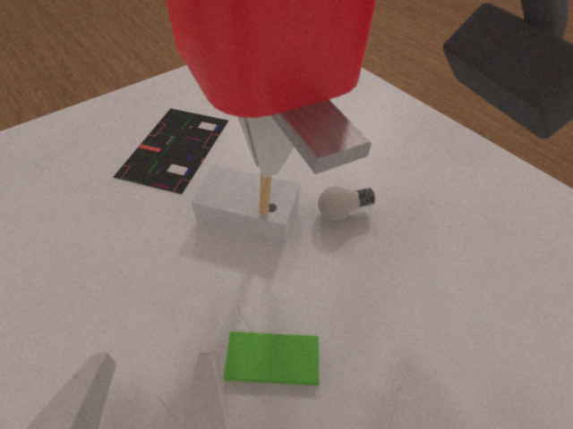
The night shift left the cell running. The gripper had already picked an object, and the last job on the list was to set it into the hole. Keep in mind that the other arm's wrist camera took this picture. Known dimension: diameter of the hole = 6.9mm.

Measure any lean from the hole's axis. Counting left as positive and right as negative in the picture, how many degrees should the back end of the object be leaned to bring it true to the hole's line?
4°
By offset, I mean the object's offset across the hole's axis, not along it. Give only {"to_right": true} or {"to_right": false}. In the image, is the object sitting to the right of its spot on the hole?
{"to_right": false}
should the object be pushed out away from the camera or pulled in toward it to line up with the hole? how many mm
pushed out away from the camera, 4.7 mm
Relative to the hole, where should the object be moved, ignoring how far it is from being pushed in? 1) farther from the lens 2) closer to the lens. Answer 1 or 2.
1
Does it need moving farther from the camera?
Yes.
